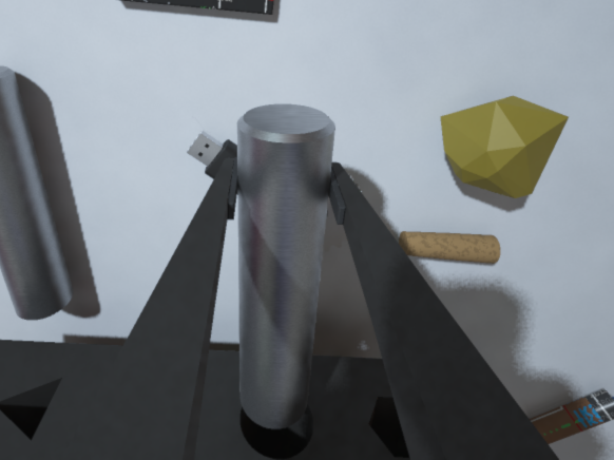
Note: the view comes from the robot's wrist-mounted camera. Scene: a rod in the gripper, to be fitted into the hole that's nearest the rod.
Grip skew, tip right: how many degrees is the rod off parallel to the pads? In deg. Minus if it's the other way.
1

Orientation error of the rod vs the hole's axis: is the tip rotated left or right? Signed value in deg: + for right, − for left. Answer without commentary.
1

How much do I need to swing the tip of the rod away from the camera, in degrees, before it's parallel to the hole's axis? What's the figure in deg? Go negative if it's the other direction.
-1

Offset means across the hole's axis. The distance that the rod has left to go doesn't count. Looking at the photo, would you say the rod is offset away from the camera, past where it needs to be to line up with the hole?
Yes

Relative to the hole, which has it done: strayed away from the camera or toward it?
away

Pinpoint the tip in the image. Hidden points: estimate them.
(273, 396)

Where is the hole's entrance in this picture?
(276, 419)

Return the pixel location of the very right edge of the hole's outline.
(313, 424)

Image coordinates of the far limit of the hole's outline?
(278, 385)

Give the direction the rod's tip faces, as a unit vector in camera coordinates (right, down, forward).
[0.00, 0.90, 0.43]

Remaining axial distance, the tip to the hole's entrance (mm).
10 mm

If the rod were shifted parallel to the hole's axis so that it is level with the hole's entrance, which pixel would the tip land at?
(272, 411)

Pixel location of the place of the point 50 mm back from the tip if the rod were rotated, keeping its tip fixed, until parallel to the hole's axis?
(280, 304)

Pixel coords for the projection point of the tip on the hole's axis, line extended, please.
(277, 403)
